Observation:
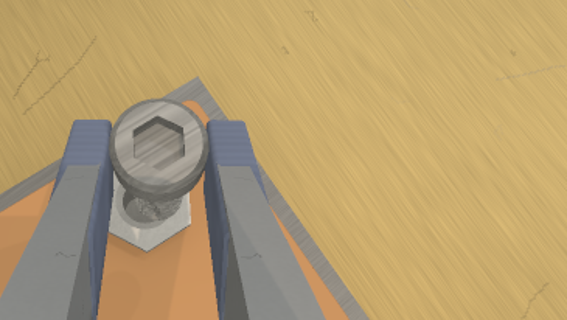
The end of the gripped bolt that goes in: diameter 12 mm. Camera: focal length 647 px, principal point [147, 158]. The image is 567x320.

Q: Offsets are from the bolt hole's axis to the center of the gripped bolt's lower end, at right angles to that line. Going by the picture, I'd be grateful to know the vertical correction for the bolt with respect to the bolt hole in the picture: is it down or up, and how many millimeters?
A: Up, 4.3 mm
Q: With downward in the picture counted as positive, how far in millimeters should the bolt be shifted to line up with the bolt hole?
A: -4.3 mm
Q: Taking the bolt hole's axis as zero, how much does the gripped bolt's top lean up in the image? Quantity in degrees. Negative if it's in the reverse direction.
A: 1
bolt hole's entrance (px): [145, 199]
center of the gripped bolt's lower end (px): [158, 197]
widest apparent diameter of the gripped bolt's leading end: 46 px
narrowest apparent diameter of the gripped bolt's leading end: 45 px
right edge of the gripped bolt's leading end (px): [181, 197]
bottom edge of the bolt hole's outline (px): [144, 222]
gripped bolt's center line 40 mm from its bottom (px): [158, 147]
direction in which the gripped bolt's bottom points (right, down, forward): [0.01, 0.29, 0.96]
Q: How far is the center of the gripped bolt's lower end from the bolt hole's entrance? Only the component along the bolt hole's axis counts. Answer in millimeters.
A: Unclear when looking along the axis: about 19 to 38 mm. A look from the side would help.
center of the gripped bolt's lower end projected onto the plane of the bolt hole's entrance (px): [156, 214]
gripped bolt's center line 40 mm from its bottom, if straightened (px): [163, 152]
